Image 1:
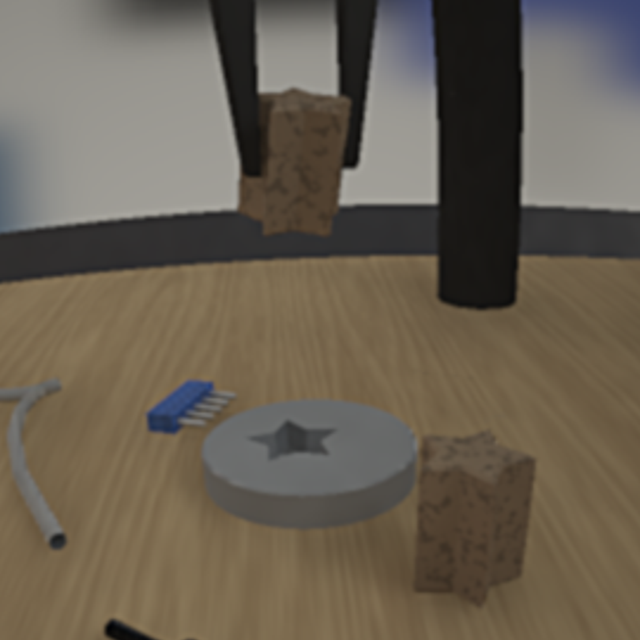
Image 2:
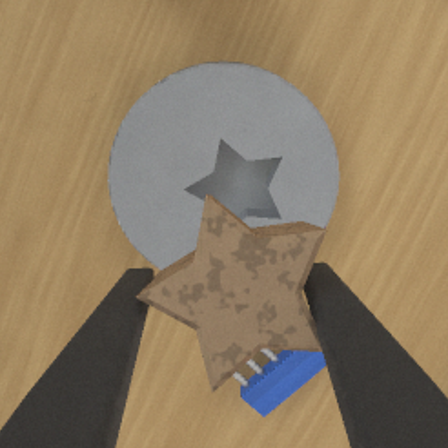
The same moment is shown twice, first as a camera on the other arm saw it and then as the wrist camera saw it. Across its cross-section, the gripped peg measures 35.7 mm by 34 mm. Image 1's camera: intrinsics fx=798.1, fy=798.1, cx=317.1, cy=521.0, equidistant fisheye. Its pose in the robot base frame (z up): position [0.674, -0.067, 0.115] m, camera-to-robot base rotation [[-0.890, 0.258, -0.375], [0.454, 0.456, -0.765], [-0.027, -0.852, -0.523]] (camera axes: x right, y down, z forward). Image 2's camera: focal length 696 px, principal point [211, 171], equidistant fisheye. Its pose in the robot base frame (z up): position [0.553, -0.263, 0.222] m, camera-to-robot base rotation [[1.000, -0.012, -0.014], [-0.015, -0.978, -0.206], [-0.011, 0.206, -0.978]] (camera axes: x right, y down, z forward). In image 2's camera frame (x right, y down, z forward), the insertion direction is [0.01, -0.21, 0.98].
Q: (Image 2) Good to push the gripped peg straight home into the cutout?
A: No. Tilt the gripped peg's tail end 14° toward the bottom of the picture, pivoting on its leading end. Shift the gripped peg 2.1 mm to the right. Then push it straight in.
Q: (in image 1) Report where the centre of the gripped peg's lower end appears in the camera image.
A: [290, 220]
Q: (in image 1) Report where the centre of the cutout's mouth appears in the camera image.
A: [293, 439]
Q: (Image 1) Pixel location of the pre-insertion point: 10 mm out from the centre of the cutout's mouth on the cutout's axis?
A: [292, 416]
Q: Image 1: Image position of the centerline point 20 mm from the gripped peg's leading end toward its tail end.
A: [294, 166]
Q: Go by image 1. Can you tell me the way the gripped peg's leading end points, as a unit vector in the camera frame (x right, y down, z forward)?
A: [-0.09, 0.72, 0.69]
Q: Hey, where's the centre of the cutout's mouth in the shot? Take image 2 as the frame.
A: [238, 189]
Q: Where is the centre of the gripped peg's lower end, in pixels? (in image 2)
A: [238, 269]
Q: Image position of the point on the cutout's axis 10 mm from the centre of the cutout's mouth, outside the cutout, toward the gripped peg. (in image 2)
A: [238, 195]
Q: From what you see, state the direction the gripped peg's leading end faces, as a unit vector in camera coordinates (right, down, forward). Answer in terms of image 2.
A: [0.02, 0.04, 1.00]
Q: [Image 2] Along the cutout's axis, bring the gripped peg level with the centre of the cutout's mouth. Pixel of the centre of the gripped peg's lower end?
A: [232, 187]
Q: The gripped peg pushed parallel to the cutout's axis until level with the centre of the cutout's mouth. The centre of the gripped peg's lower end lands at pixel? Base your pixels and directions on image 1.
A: [299, 439]
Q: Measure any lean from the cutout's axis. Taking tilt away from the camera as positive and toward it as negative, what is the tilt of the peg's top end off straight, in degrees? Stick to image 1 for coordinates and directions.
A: -13°
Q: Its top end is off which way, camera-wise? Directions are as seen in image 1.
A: Toward the camera.
